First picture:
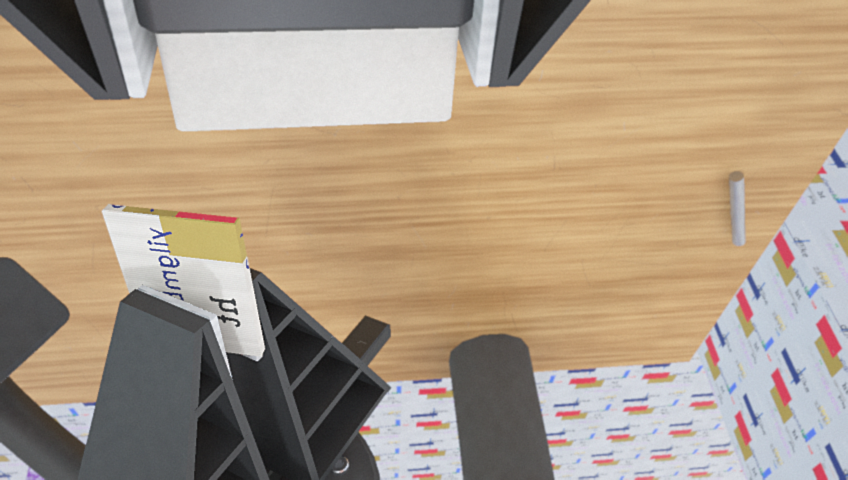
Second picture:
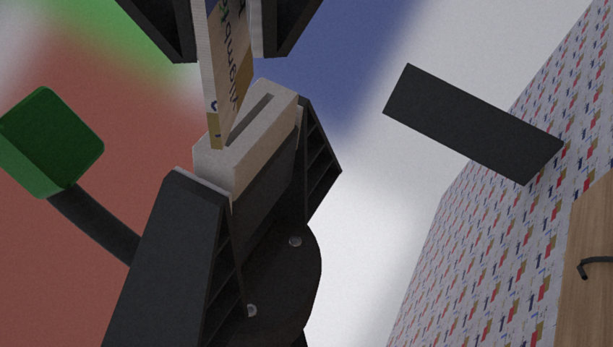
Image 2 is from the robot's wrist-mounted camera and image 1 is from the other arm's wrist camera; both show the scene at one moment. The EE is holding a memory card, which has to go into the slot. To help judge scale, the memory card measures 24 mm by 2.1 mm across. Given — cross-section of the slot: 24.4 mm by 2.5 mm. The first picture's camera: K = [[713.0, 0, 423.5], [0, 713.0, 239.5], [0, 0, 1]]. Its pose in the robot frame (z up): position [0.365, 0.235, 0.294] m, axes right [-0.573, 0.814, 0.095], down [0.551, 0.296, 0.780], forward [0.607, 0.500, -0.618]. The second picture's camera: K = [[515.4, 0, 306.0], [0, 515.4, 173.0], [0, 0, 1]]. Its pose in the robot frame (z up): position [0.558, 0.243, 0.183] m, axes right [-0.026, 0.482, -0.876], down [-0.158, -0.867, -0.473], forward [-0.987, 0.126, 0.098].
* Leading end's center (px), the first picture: (170, 213)
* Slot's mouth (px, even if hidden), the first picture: (315, 99)
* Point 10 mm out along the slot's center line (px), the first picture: (319, 158)
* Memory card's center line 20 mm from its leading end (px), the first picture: (193, 300)
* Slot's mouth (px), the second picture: (248, 118)
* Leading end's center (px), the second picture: (234, 109)
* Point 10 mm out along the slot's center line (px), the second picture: (250, 90)
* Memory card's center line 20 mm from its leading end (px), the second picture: (225, 15)
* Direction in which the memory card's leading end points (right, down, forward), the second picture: [-0.03, 0.71, 0.70]
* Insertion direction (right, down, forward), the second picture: [-0.11, 0.64, 0.76]
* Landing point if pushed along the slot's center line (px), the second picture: (233, 199)
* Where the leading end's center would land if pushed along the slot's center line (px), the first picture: (130, 60)

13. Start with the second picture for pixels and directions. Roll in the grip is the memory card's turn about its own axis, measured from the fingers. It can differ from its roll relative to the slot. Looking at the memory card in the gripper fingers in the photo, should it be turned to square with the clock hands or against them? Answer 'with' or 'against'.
against

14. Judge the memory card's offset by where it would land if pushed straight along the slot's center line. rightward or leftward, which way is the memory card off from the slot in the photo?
leftward

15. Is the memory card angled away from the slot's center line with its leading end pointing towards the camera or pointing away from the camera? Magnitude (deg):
Towards, 5 degrees

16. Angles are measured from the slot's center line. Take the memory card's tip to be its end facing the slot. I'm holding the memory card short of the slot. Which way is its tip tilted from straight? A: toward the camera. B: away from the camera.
A

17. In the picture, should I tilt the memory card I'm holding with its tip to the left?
Yes

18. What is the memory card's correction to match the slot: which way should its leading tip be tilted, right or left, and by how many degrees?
Left, 5 degrees

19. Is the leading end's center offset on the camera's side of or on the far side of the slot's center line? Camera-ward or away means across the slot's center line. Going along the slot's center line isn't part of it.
Camera's side

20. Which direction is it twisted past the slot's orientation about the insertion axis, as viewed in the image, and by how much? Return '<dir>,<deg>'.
counterclockwise,18

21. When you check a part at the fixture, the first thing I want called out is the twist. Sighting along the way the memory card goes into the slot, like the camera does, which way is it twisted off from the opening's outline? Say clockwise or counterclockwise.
counterclockwise
